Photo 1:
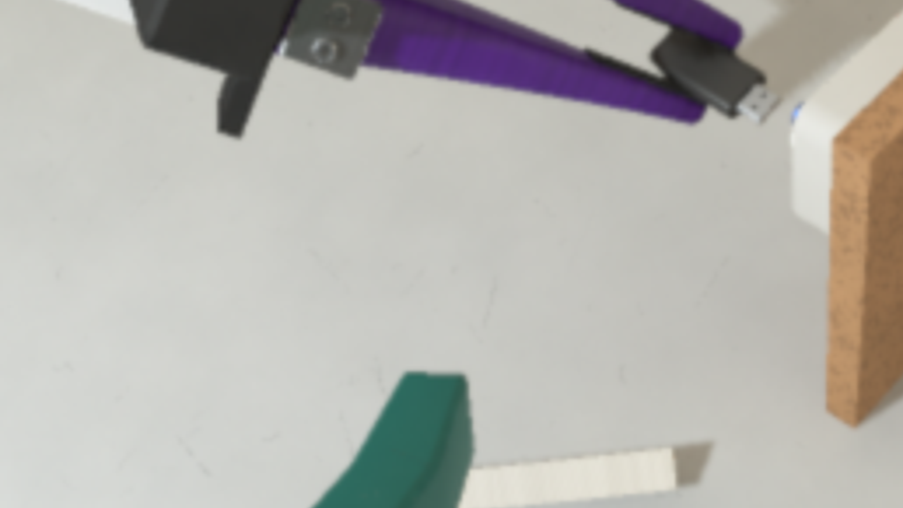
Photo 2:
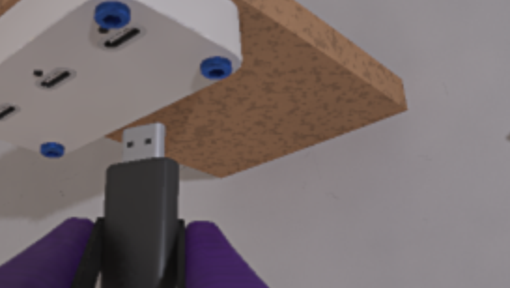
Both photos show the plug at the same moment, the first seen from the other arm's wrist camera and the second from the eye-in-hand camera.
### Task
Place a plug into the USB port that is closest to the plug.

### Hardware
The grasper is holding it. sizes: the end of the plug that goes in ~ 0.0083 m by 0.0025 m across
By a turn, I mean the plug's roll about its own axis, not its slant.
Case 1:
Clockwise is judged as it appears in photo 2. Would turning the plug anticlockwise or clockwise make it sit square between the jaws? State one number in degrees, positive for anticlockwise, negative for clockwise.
-29
